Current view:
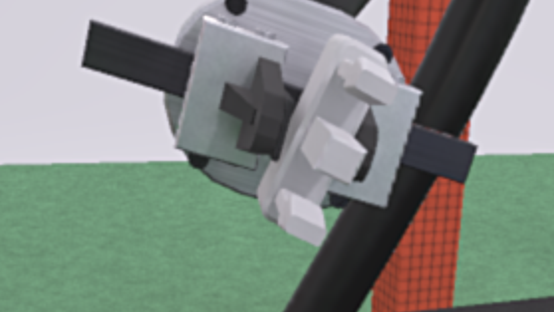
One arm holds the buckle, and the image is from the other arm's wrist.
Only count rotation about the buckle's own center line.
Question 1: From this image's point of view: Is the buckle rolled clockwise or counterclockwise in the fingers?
Clockwise

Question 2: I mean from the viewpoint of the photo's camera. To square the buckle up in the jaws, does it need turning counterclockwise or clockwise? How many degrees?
Counterclockwise, 10°

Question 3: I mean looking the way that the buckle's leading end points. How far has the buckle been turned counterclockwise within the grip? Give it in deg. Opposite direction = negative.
10

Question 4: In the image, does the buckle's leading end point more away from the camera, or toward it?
Toward

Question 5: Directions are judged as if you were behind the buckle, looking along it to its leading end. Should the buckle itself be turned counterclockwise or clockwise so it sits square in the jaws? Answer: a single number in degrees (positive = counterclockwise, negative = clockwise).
-10
